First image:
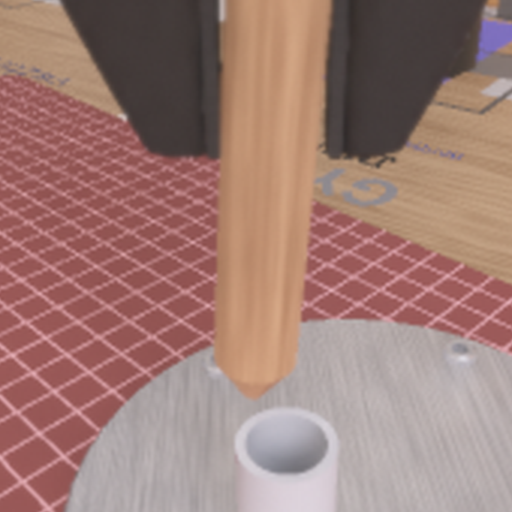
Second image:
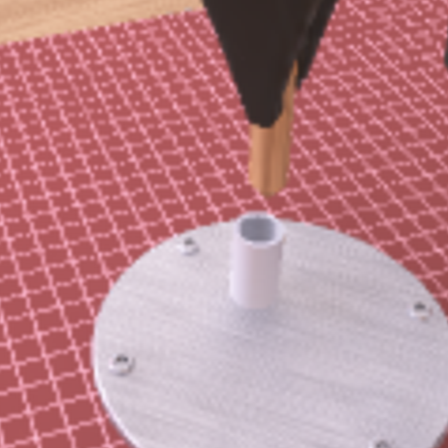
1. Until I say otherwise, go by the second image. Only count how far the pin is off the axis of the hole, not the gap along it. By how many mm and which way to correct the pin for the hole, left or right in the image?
1.5 mm left

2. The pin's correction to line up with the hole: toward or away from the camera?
Toward

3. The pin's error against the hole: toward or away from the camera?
Away

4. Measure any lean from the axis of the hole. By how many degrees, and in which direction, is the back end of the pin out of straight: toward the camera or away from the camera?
3°, toward the camera

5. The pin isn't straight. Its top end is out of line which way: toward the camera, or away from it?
toward
